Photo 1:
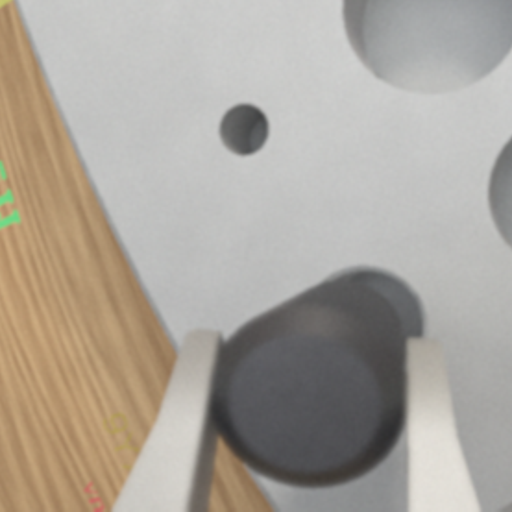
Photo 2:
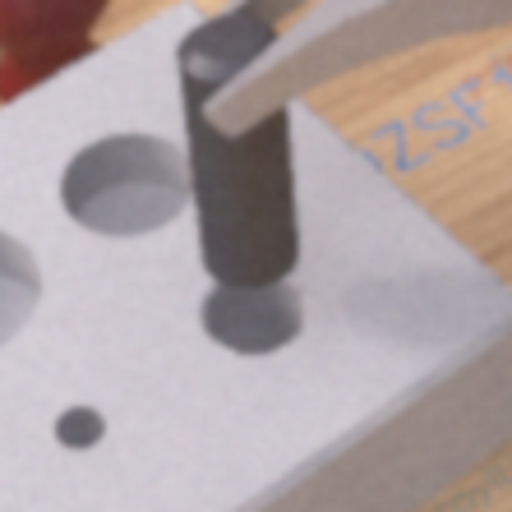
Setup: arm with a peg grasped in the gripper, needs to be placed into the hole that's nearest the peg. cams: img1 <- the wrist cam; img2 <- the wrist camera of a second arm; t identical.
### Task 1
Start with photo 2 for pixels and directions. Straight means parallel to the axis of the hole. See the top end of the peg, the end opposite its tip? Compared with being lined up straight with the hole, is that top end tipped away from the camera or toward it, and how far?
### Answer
Away from the camera, 11 degrees.
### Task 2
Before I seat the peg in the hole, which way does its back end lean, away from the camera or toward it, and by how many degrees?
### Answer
Away from the camera, by 11 degrees.
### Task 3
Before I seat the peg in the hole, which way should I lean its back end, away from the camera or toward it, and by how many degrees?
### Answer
Toward the camera, by 11 degrees.
